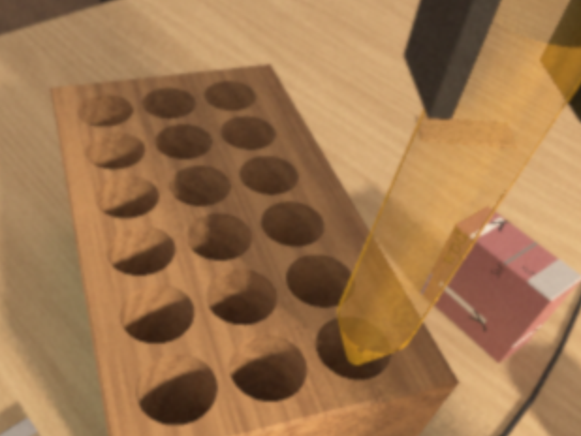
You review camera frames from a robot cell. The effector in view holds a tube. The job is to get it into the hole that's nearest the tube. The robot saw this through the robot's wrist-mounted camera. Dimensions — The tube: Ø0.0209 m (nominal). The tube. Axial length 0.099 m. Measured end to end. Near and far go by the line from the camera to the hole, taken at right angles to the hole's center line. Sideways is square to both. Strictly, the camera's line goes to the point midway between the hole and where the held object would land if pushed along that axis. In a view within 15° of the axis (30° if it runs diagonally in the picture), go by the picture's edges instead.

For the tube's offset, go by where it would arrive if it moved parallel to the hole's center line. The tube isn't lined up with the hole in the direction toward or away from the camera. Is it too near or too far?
Too near
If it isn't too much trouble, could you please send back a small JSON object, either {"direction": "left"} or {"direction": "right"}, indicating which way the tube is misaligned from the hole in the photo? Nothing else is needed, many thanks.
{"direction": "right"}
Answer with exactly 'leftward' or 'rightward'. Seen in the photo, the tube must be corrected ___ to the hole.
leftward
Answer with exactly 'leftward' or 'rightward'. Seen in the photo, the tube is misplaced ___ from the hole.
rightward
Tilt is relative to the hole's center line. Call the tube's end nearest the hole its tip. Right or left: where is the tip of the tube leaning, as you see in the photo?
left
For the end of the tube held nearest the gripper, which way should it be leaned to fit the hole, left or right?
left
